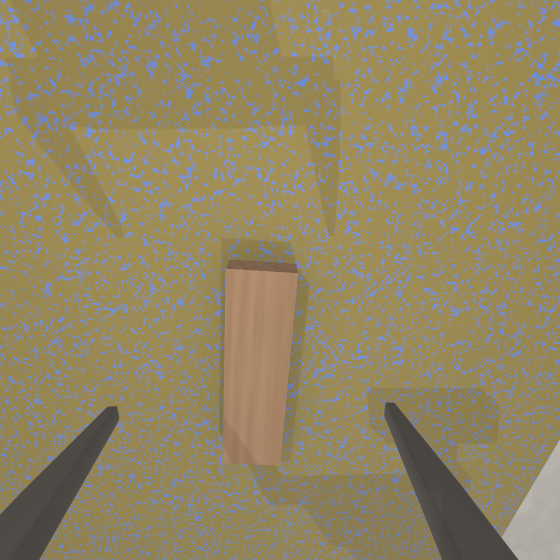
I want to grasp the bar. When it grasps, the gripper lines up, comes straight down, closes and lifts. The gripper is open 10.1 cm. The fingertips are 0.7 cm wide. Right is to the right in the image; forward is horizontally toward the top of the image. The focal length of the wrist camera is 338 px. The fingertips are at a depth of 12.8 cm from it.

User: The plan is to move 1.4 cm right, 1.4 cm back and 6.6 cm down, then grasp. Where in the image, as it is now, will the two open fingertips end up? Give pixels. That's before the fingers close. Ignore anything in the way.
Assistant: (197, 351) and (372, 348)

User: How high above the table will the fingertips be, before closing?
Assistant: 0.6 cm

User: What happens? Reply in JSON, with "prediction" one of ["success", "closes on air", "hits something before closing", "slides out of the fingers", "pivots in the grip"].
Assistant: {"prediction": "success"}

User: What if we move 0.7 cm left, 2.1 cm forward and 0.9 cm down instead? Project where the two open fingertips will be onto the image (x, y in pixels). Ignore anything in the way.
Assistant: (100, 352) and (364, 349)

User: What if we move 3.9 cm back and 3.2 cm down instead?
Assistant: (158, 431) and (357, 428)

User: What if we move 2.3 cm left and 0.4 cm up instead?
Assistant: (49, 420) and (325, 416)
